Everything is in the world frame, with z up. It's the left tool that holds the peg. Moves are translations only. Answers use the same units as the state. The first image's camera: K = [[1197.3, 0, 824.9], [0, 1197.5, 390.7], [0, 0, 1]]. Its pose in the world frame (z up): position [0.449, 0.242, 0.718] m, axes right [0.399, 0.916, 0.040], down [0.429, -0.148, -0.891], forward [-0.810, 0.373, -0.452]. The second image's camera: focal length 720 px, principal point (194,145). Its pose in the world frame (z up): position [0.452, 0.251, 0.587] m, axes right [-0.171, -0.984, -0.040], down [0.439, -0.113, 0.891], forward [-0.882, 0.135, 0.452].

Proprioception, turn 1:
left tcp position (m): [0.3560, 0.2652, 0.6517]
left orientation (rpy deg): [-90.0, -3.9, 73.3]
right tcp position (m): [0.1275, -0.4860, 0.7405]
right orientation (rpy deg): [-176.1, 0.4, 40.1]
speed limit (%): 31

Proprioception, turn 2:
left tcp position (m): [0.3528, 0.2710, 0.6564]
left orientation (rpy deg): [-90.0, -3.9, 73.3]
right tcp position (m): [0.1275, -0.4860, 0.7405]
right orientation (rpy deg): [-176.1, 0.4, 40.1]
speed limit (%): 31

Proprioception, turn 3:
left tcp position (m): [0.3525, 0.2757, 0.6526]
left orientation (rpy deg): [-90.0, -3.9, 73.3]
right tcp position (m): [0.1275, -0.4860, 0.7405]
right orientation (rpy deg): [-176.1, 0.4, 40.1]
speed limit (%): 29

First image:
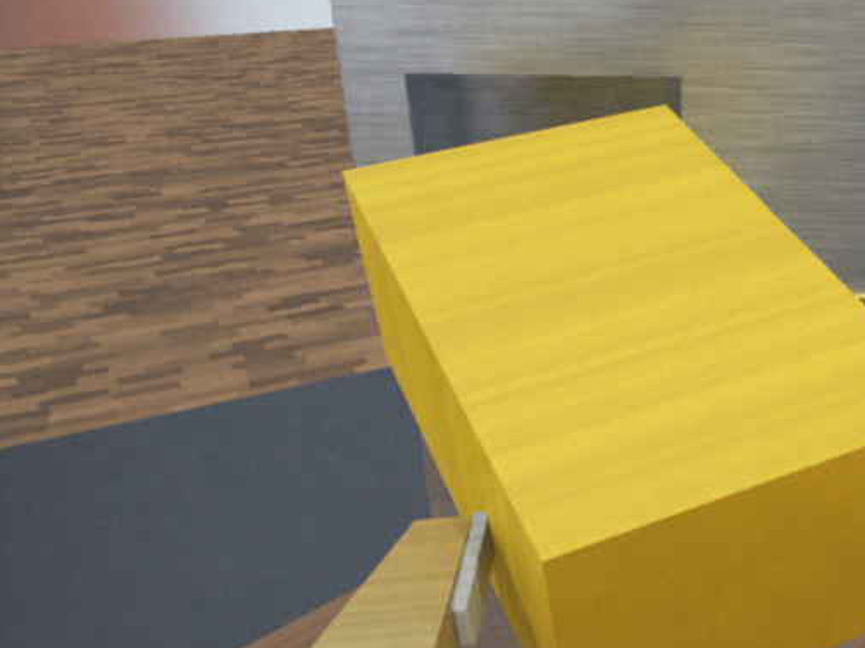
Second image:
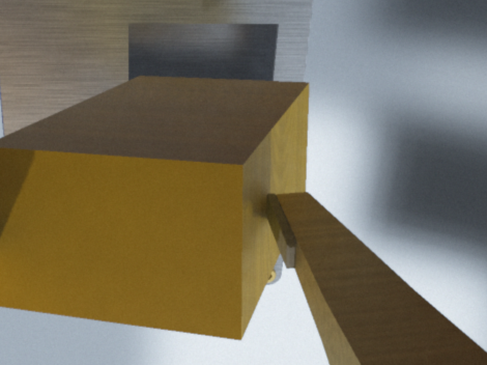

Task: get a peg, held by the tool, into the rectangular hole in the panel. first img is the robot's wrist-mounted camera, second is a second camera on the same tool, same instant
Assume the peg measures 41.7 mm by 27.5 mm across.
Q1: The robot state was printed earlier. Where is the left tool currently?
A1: [0.3525, 0.2757, 0.6526]
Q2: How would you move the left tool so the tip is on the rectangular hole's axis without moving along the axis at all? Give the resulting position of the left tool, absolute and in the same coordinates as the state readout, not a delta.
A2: [0.3525, 0.2757, 0.6507]
